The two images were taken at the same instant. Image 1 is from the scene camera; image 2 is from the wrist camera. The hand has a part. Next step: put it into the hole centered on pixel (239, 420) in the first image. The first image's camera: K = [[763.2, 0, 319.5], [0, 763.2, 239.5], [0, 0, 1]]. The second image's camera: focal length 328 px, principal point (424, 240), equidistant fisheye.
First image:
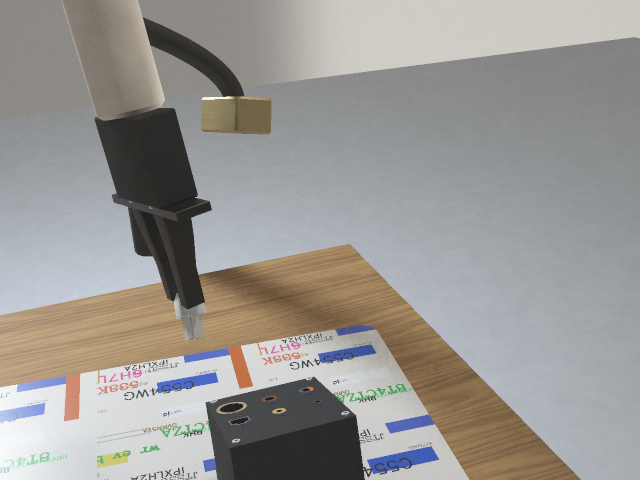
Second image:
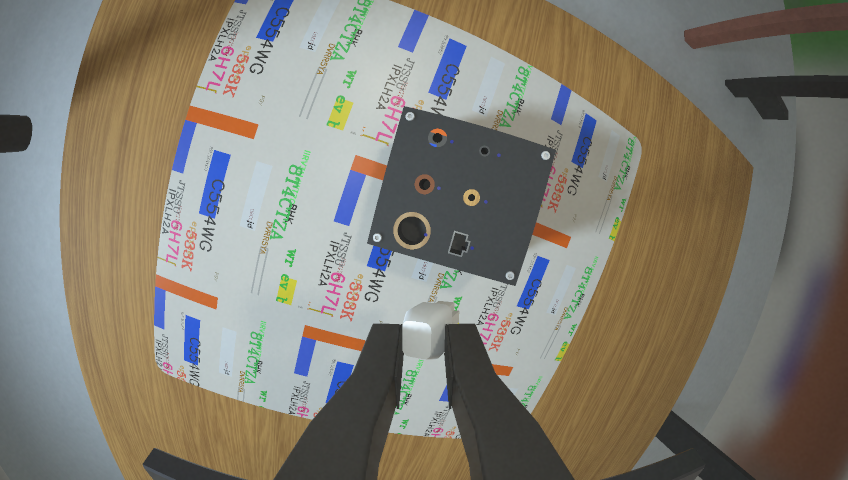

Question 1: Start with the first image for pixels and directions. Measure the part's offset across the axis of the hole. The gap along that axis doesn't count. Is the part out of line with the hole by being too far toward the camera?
Yes

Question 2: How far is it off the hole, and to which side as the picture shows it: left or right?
20 mm to the left

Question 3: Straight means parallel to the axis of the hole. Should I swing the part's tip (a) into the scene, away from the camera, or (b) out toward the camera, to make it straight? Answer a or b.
a
